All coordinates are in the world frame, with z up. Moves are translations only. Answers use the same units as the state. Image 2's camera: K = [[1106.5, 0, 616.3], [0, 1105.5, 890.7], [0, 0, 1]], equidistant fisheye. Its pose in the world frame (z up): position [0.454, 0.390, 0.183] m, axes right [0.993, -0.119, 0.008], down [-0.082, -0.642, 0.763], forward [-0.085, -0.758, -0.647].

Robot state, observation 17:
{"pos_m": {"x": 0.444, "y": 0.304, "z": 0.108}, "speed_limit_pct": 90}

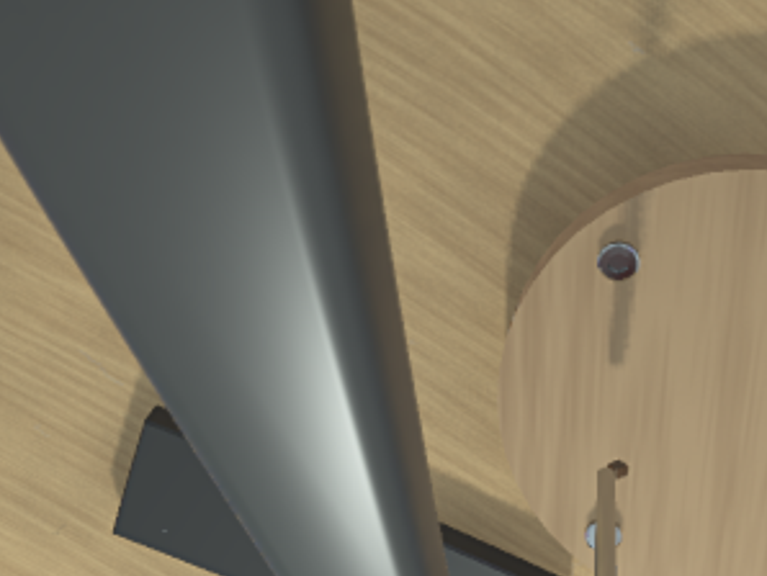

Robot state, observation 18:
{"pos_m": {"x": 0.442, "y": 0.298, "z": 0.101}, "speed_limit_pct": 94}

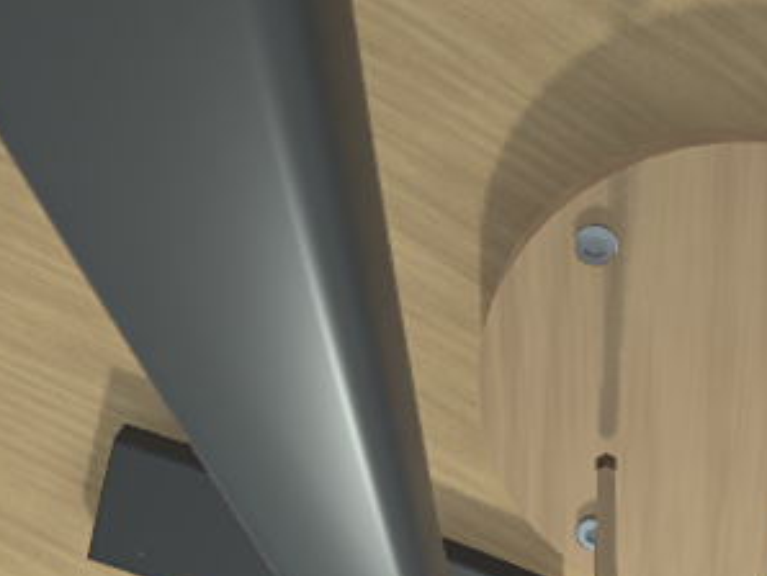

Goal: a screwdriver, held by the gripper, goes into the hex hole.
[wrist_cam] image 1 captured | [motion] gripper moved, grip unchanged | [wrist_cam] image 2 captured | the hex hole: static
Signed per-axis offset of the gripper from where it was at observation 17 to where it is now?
{"x": -0.002, "y": -0.006, "z": -0.007}
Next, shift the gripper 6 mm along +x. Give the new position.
{"x": 0.448, "y": 0.298, "z": 0.101}
